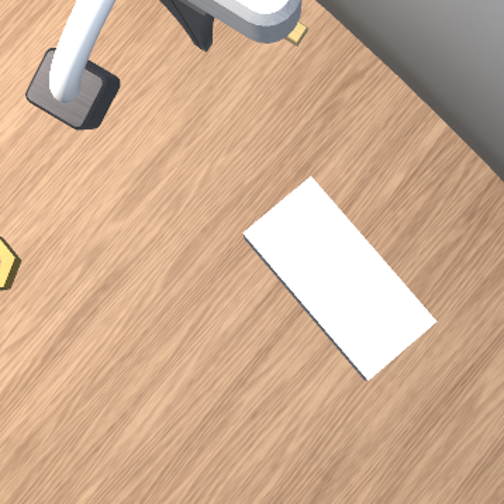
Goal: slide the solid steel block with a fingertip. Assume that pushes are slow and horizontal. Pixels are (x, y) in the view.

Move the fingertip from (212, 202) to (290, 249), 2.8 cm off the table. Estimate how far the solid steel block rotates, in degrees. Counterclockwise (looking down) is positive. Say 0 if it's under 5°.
0
